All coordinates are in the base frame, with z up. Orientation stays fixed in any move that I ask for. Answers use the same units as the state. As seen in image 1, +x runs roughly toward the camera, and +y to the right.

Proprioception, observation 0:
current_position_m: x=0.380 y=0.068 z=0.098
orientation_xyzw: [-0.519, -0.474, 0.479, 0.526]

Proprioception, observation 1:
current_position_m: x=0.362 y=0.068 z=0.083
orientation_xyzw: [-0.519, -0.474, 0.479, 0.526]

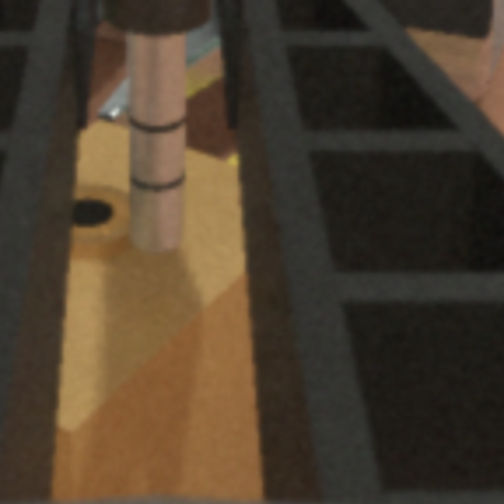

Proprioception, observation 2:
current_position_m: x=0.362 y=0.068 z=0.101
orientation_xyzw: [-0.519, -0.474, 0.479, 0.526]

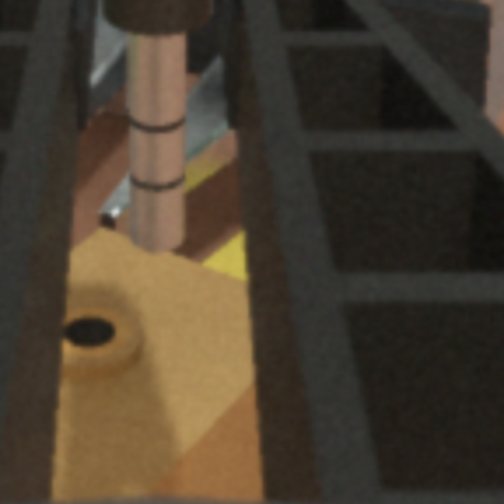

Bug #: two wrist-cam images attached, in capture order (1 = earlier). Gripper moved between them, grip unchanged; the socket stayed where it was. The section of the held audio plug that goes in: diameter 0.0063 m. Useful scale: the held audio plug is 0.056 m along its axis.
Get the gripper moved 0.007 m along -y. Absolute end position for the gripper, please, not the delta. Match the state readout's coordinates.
x=0.362 y=0.061 z=0.101

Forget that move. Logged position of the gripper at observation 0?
x=0.380 y=0.068 z=0.098
